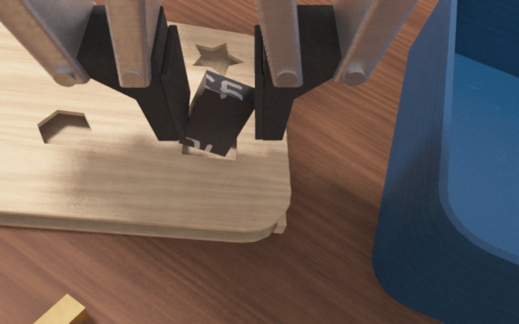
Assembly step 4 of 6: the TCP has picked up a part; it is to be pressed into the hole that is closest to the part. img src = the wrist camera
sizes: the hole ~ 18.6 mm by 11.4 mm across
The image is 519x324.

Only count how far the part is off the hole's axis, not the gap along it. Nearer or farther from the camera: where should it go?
farther
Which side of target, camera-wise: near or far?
Near.
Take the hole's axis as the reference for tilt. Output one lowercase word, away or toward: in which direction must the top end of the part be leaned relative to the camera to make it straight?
toward
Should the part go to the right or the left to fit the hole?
It should go to the right.
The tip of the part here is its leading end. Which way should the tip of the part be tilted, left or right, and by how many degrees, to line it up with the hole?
Right, 14.8 degrees
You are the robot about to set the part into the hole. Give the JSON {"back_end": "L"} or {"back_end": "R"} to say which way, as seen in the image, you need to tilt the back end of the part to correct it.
{"back_end": "L"}
